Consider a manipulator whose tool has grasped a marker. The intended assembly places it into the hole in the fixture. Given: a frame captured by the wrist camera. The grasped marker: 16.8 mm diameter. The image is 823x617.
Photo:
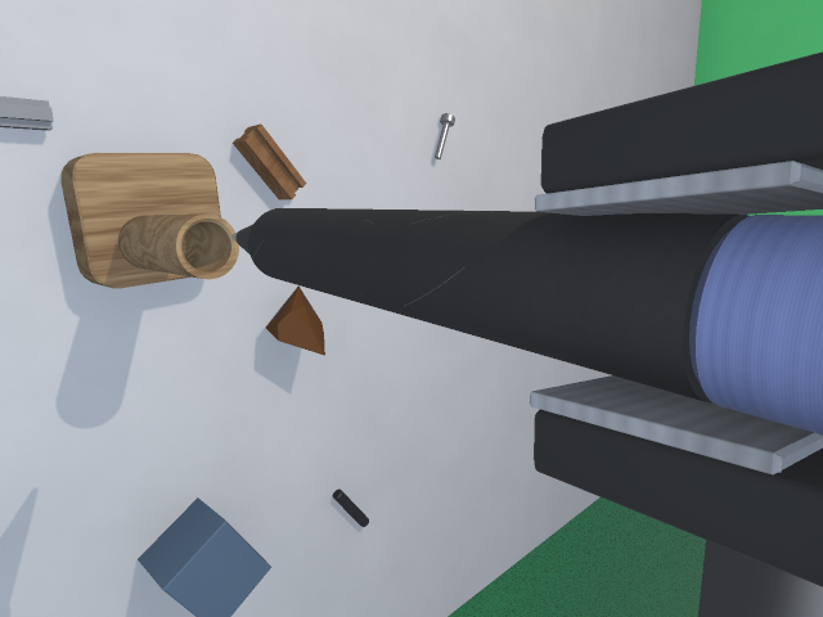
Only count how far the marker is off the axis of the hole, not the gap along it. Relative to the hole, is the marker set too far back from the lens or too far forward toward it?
Too far forward toward the lens, 9.0 mm.

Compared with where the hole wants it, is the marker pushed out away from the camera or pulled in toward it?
Pulled in

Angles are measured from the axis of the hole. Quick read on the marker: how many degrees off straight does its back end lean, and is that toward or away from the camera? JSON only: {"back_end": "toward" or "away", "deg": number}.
{"back_end": "toward", "deg": 9}

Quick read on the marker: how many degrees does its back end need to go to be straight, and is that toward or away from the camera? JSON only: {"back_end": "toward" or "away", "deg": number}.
{"back_end": "away", "deg": 9}

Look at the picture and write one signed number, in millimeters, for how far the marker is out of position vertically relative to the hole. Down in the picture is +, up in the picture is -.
-3.7 mm

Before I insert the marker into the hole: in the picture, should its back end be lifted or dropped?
Lifted

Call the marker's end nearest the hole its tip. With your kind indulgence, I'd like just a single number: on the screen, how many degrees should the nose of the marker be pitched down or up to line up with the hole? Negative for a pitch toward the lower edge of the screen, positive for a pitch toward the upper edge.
-2°
